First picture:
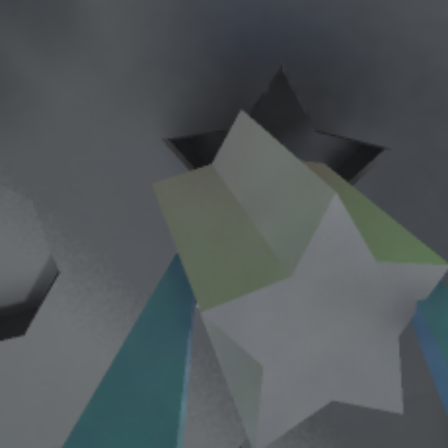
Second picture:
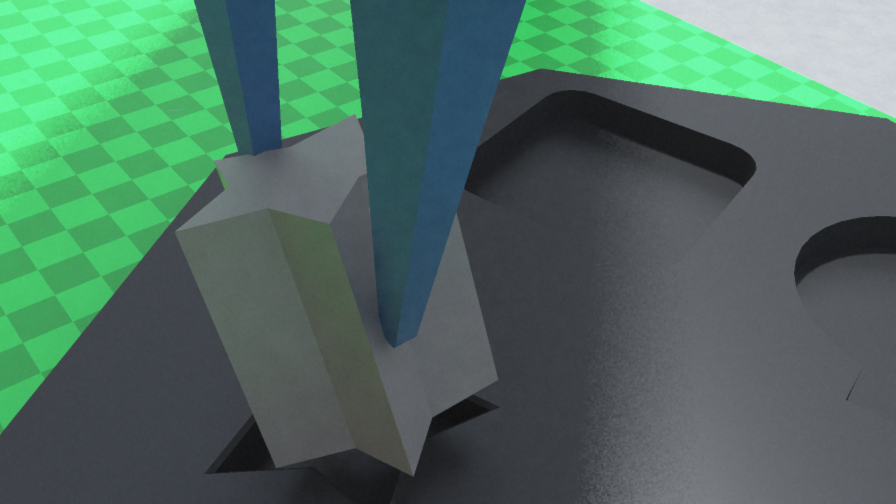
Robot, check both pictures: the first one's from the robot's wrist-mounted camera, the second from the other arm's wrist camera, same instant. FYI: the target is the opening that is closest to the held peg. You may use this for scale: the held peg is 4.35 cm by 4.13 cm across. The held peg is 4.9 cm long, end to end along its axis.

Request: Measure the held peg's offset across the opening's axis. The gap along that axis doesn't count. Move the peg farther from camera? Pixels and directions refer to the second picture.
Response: Yes
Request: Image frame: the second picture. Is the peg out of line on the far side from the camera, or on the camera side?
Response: On the camera side, 6 mm.
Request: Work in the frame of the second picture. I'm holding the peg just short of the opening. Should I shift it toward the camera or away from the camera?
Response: I should shift it away from the camera.
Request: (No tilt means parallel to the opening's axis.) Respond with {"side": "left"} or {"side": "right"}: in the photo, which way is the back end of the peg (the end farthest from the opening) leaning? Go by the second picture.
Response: {"side": "left"}
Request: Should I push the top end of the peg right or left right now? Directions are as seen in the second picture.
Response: Right
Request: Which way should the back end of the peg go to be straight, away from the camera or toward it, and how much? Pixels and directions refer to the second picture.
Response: Toward the camera, 11.5 degrees.
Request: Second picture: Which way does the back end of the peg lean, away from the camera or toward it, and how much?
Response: Away from the camera, 11.5 degrees.
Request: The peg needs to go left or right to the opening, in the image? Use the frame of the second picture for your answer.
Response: Left
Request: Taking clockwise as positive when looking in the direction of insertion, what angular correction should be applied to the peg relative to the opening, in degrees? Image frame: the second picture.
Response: 1.9°
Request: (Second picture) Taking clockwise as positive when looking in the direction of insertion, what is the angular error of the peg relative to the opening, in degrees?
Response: -1.9°
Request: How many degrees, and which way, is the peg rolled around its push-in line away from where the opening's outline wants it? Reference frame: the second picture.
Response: 1.9° counterclockwise.
